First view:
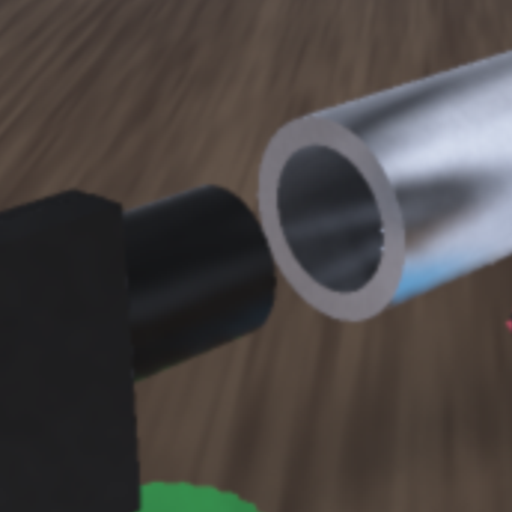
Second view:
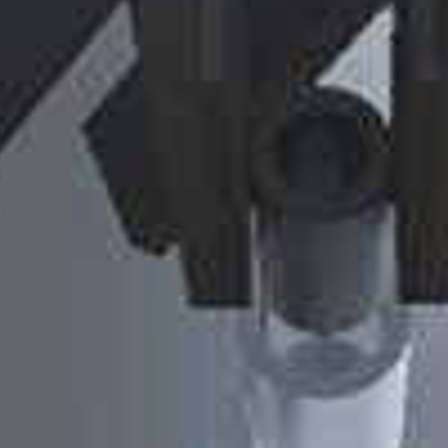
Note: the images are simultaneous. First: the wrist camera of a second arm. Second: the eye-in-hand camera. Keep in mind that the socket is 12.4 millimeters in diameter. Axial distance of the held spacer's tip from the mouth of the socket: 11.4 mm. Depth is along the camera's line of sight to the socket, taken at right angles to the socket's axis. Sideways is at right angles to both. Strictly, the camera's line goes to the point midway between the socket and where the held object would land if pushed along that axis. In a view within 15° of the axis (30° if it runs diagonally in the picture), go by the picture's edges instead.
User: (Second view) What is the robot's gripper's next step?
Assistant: It's lined up and straight, so slide it straight in.

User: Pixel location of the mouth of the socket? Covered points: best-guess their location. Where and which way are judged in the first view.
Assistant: (328, 218)

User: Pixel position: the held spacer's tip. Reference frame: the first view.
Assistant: (223, 259)

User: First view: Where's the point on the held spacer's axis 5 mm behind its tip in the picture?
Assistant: (172, 278)

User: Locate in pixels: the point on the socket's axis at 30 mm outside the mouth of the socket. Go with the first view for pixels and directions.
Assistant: (17, 337)

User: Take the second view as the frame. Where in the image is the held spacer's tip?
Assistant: (324, 274)

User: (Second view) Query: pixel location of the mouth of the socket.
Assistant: (323, 315)

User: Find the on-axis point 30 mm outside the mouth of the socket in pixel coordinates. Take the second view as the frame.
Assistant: (320, 195)

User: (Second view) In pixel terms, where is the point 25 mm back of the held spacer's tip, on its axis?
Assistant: (321, 163)

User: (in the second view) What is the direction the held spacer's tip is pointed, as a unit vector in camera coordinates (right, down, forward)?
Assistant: [-0.01, 0.29, 0.96]

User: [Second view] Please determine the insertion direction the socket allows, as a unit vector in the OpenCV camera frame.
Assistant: [-0.01, 0.29, 0.96]

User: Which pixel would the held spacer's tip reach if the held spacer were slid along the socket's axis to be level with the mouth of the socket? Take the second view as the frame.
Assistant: (325, 315)

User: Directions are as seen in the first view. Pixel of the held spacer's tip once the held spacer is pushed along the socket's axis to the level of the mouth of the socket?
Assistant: (329, 219)
